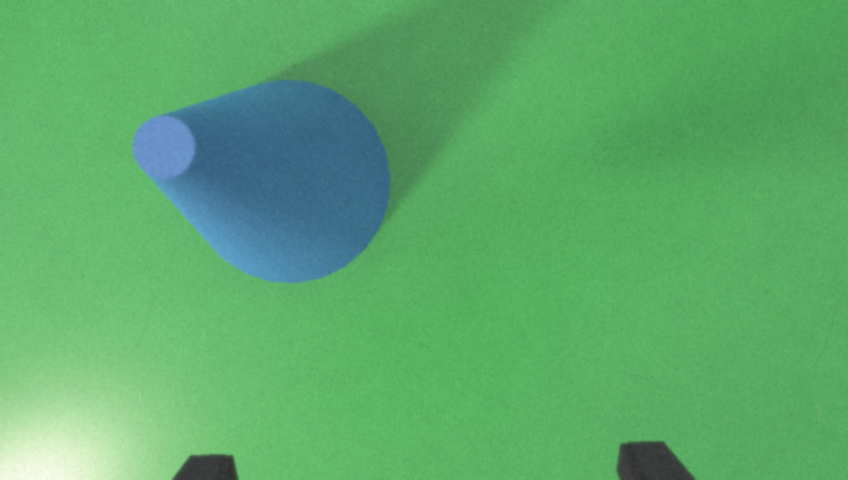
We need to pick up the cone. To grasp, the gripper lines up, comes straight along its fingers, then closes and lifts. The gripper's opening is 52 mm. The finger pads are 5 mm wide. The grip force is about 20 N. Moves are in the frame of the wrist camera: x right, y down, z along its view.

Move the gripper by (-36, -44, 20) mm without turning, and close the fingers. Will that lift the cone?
Yes

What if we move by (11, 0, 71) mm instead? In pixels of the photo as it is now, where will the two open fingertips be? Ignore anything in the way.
(363, 364) and (573, 357)

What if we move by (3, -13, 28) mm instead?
(300, 342) and (589, 334)

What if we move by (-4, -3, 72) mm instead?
(303, 353) and (513, 347)

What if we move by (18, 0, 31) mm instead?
(384, 407) and (665, 399)
